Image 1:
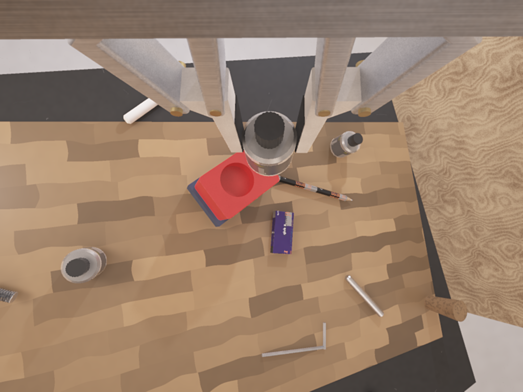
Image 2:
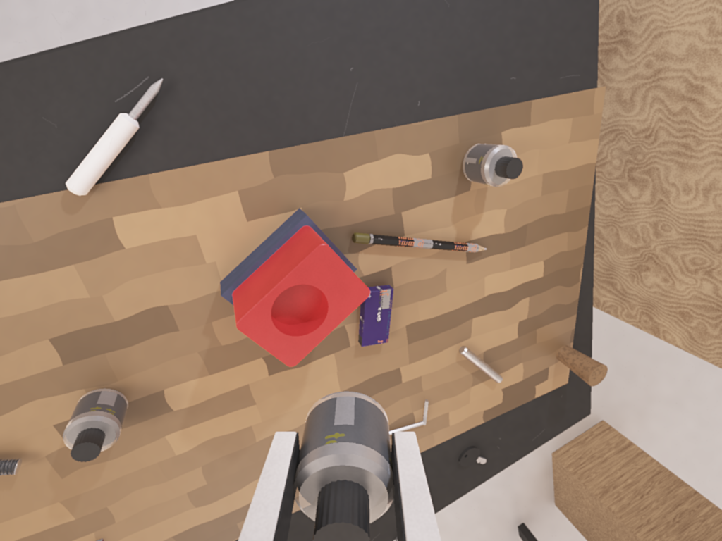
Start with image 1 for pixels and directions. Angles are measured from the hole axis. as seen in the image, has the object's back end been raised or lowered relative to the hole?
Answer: it's been raised.

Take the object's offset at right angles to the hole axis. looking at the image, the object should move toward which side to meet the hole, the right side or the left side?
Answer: the right side

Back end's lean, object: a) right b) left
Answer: b

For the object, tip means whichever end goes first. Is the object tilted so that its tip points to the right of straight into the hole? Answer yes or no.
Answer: yes
